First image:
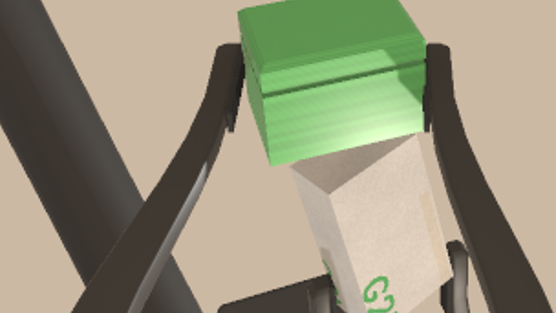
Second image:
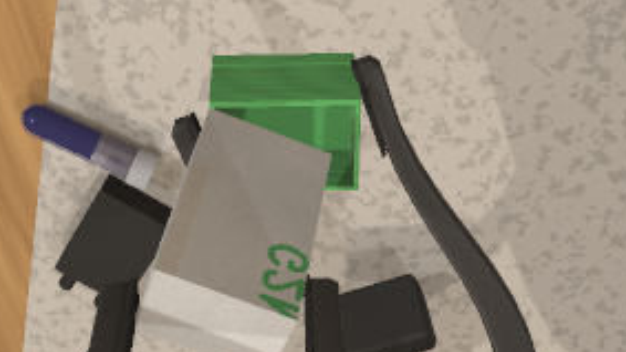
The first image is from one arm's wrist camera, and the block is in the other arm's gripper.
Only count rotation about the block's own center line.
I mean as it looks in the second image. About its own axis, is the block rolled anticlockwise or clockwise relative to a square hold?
Clockwise

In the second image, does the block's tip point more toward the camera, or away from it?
Away

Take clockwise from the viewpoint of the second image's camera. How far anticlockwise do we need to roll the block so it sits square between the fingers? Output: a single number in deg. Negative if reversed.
20

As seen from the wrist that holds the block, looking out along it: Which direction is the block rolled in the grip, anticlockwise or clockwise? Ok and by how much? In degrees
Clockwise, 20°

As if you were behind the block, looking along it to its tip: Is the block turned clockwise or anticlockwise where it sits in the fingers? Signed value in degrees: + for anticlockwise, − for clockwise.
-20
